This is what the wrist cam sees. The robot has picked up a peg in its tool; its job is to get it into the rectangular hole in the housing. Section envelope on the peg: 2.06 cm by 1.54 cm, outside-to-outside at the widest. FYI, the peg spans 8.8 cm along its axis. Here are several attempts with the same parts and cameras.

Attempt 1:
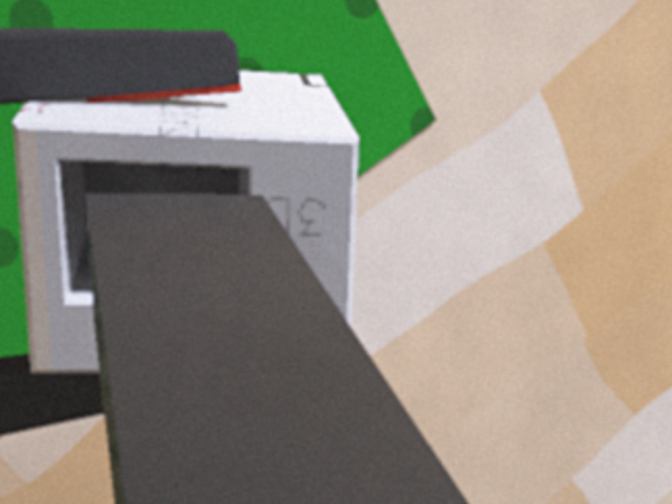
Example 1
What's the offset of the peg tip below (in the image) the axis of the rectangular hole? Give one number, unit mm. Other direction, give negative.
0
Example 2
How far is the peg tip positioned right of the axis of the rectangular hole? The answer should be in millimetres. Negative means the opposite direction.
3
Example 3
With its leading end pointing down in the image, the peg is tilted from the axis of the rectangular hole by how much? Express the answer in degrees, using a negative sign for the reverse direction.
0.0
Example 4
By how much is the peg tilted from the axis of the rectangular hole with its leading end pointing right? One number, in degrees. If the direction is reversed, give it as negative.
-5.7

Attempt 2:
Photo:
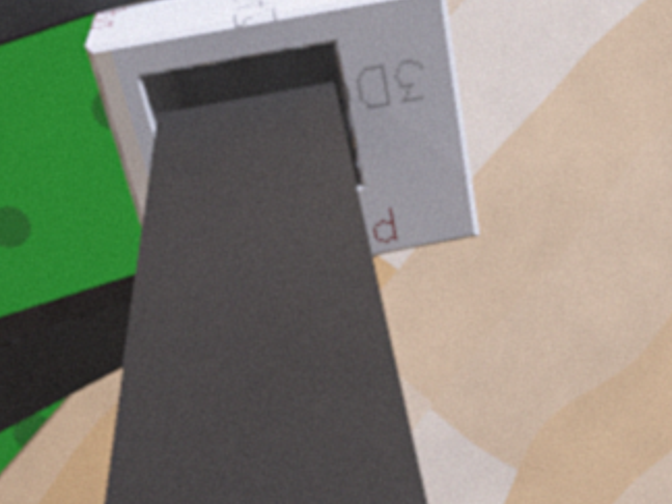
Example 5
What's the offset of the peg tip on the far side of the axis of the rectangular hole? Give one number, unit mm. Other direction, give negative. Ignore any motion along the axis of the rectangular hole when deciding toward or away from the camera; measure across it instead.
1
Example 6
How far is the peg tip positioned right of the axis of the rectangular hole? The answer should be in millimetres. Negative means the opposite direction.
0
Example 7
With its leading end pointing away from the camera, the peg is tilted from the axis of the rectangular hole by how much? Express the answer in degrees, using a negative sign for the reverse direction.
0.1
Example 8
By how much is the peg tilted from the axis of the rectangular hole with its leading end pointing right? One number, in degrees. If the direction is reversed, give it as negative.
0.0

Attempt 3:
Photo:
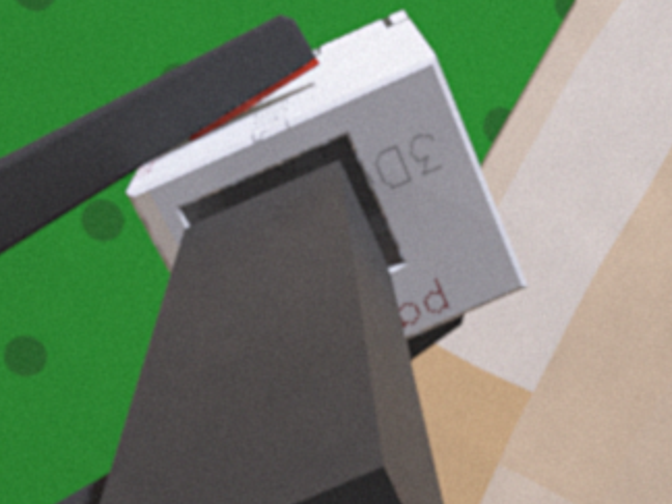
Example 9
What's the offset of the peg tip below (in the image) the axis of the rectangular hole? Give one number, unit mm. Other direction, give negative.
-1
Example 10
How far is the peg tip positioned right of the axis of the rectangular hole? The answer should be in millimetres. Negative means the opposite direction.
0
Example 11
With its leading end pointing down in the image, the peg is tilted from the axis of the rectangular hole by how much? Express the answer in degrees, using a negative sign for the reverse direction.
-0.1
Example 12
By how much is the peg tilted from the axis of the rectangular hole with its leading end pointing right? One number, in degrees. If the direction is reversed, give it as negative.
-0.1

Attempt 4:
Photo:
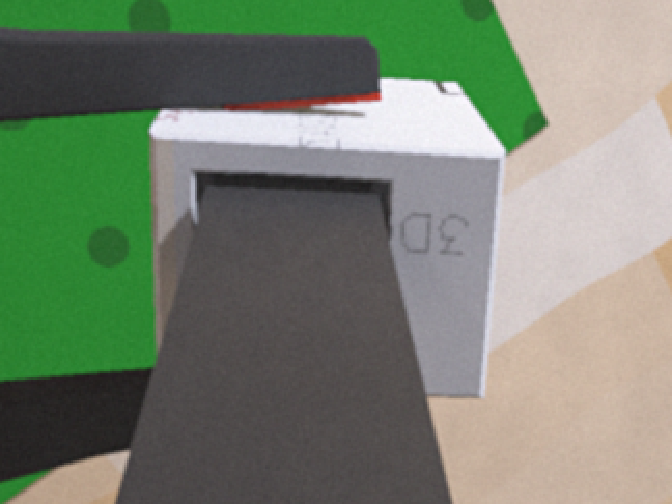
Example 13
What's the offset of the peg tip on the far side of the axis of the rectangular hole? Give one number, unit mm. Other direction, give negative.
0
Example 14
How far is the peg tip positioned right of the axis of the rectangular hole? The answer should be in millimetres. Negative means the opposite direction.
0
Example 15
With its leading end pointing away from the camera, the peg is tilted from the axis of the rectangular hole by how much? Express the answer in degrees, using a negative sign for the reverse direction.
0.0
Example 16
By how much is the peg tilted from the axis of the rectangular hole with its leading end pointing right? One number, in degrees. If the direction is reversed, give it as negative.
0.0

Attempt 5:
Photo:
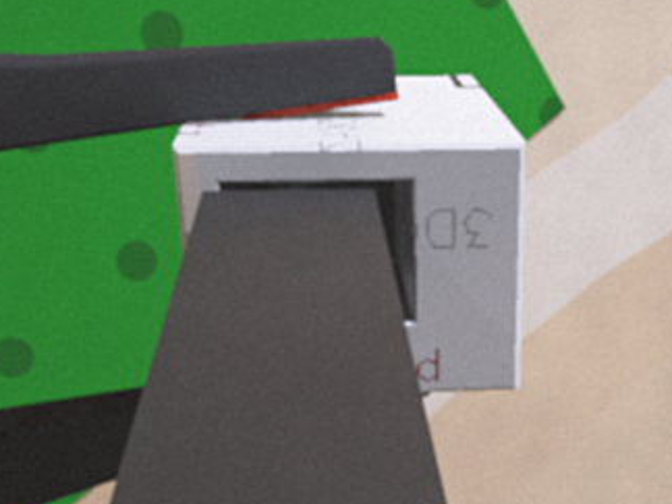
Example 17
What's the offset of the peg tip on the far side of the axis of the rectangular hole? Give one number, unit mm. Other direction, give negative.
-1
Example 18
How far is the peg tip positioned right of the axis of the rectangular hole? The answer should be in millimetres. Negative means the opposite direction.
-3
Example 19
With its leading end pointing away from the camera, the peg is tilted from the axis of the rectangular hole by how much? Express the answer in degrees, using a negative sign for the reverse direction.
0.0
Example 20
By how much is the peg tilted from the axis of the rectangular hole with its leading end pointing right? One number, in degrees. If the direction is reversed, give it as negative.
0.0

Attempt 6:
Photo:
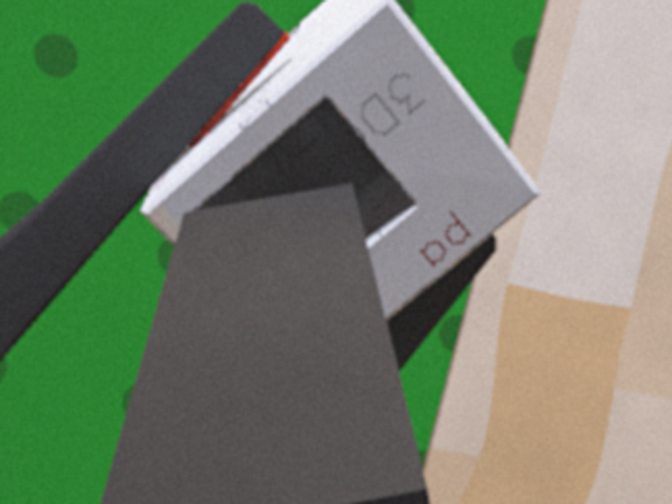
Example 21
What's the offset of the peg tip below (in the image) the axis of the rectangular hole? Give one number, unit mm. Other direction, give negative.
3
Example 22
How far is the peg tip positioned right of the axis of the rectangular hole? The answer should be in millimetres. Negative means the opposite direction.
-3
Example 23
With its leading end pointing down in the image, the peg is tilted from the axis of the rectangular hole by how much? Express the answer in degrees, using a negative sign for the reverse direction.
0.6
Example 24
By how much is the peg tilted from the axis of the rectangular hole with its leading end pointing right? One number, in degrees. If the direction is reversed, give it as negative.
-0.9

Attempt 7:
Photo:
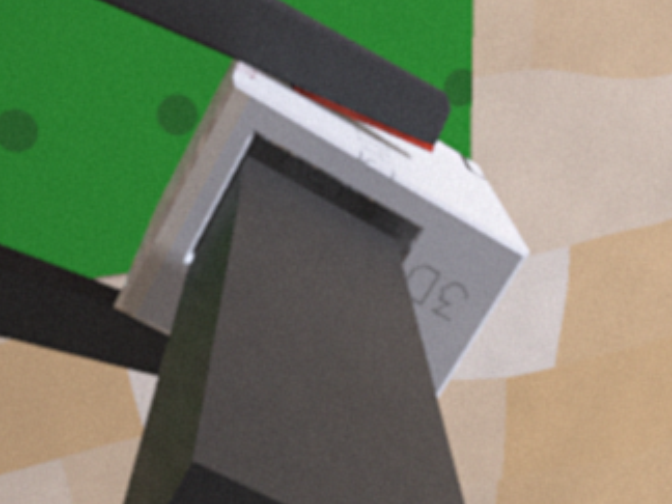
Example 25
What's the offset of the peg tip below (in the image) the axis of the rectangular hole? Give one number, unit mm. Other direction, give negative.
0
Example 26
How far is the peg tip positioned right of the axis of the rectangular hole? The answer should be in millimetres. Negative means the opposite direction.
-1
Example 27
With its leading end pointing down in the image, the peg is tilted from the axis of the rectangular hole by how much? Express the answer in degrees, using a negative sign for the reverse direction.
-0.2
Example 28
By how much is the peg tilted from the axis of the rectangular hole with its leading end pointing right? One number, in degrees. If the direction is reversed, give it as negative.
-0.1
